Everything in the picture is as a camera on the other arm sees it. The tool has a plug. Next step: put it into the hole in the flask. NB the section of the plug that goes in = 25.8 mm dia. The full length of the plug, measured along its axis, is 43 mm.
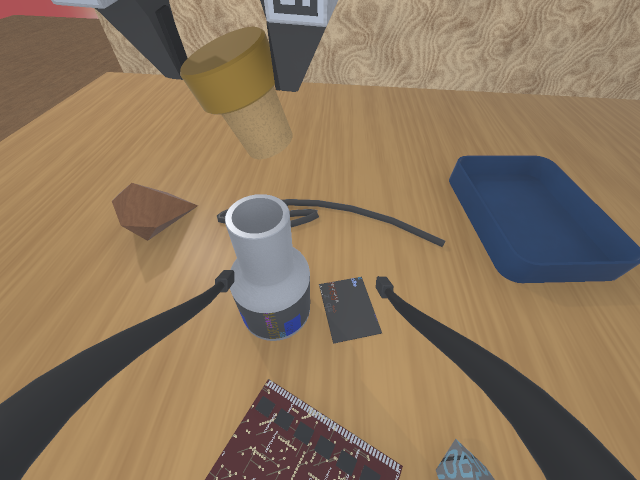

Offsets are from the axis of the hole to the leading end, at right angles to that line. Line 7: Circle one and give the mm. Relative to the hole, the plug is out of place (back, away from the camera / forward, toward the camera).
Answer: Back, away from the camera, 21 mm
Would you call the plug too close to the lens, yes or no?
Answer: No
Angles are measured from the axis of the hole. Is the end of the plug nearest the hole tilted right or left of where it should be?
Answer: right
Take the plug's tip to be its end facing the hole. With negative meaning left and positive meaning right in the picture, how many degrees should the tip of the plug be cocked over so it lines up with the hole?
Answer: -19°
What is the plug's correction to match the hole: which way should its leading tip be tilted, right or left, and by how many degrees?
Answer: Left, 19 degrees
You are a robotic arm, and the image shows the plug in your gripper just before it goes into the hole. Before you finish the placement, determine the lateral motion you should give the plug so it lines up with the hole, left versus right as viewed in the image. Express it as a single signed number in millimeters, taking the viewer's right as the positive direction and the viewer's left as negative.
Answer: -12 mm
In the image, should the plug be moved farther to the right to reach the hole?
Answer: No
